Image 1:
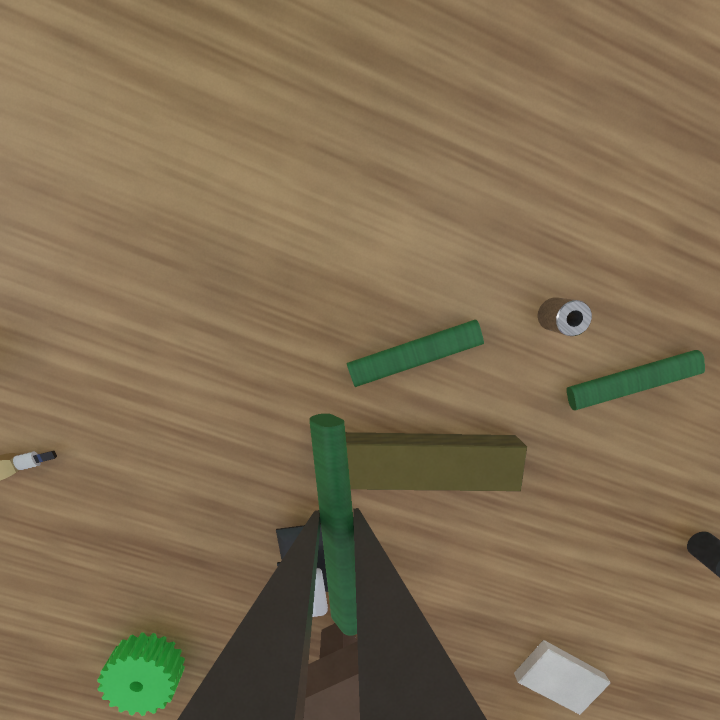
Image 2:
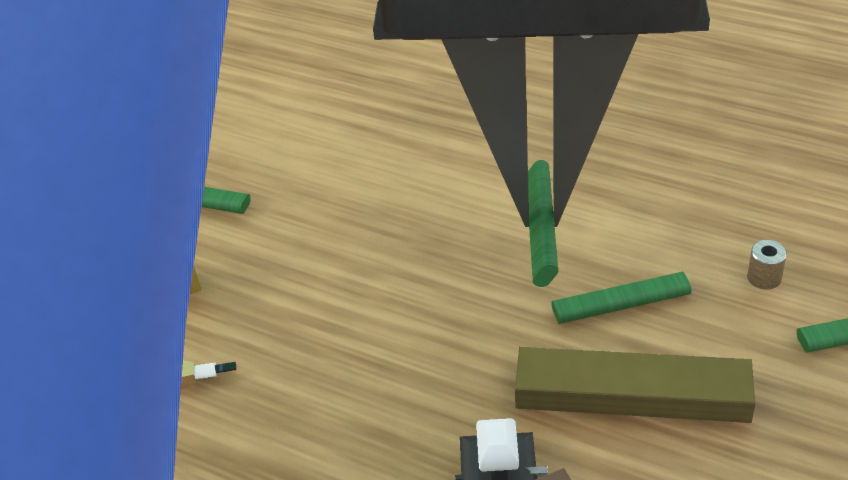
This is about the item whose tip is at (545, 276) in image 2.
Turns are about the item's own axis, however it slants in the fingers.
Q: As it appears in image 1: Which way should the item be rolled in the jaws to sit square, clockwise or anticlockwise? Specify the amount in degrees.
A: clockwise, 32°
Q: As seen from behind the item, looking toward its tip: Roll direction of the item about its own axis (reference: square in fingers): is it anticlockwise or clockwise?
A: anticlockwise
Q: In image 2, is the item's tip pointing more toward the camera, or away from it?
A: toward
